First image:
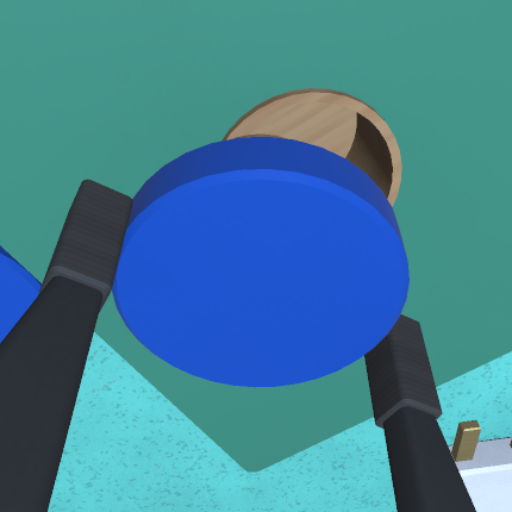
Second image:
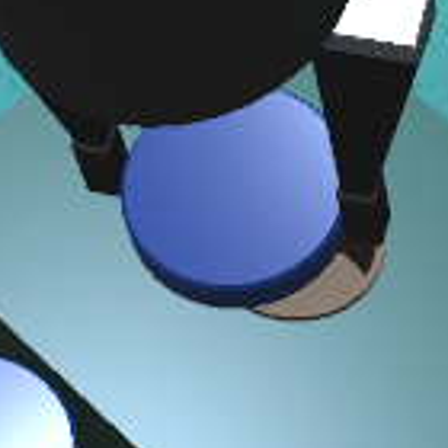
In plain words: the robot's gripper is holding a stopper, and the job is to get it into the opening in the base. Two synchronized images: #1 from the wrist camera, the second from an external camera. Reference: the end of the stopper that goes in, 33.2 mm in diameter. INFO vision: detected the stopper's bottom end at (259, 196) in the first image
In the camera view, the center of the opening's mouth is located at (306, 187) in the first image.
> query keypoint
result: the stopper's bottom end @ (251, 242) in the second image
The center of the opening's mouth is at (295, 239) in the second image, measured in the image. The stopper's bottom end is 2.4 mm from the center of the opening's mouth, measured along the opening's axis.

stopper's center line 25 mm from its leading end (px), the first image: (259, 287)
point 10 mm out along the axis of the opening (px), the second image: (295, 213)
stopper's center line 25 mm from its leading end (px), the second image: (235, 189)
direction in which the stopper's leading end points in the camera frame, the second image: [0.14, 0.51, 0.85]
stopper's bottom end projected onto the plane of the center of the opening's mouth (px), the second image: (251, 248)
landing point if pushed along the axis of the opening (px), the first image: (258, 190)
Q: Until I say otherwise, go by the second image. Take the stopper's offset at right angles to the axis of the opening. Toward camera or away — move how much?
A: 2.1 mm away from the camera.
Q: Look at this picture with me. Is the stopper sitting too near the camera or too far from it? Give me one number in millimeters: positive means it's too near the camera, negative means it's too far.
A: +2.1 mm
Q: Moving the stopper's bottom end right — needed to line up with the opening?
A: yes
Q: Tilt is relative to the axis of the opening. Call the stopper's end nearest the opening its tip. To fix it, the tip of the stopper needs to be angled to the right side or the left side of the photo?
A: It needs to be angled to the left side.
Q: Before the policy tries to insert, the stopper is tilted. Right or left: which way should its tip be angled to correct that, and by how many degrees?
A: Left, 6 degrees
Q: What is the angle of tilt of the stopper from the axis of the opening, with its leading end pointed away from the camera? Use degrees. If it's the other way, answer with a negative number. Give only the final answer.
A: 7
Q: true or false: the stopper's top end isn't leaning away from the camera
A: true
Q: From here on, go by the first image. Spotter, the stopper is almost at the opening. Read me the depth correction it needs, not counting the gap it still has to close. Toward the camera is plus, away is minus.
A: -3.1 mm
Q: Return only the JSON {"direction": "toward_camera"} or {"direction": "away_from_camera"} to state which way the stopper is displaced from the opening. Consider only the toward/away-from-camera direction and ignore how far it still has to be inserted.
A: {"direction": "toward_camera"}
